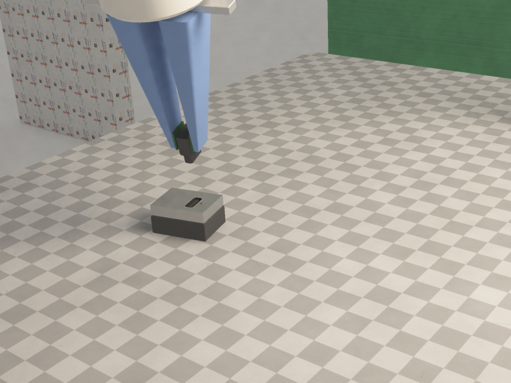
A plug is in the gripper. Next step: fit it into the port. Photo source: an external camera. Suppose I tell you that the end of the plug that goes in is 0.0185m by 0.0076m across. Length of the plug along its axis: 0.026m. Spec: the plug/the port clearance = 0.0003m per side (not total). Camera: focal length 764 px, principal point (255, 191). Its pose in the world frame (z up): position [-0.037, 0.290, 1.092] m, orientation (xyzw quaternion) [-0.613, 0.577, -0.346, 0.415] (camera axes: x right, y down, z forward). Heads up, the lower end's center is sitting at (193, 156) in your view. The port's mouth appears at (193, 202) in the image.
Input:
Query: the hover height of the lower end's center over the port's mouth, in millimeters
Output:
37.9 mm
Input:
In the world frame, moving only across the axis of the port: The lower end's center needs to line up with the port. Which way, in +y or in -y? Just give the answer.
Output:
+y
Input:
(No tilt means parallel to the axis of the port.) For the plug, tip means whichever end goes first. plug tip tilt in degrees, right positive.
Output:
6
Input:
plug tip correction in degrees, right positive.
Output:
-6
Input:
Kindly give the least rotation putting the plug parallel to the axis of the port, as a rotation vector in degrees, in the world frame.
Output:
[3, 15, 0]
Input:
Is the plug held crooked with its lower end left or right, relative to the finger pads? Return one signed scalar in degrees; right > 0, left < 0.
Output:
0
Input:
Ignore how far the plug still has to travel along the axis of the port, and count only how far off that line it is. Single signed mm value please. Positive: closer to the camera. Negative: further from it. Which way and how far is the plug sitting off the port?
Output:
-6.3
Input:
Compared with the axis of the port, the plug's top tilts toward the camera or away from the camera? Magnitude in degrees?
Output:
Toward, 14°
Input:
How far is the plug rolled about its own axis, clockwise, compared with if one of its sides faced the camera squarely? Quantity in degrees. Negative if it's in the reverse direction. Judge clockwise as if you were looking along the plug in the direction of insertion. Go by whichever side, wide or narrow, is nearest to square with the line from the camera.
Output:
34
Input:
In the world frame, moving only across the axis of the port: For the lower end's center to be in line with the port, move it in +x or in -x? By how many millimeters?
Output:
-x, 6.9 mm
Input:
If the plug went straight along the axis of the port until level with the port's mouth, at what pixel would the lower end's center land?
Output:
(197, 198)
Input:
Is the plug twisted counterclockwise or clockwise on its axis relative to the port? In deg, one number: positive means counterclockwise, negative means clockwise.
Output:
0
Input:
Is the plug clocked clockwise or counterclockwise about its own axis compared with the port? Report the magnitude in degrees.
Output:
0°
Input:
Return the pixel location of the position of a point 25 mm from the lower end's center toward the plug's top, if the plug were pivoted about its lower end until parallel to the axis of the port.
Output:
(190, 127)
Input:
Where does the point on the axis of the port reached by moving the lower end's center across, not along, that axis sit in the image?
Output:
(189, 159)
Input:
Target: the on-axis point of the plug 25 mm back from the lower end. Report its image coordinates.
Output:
(187, 131)
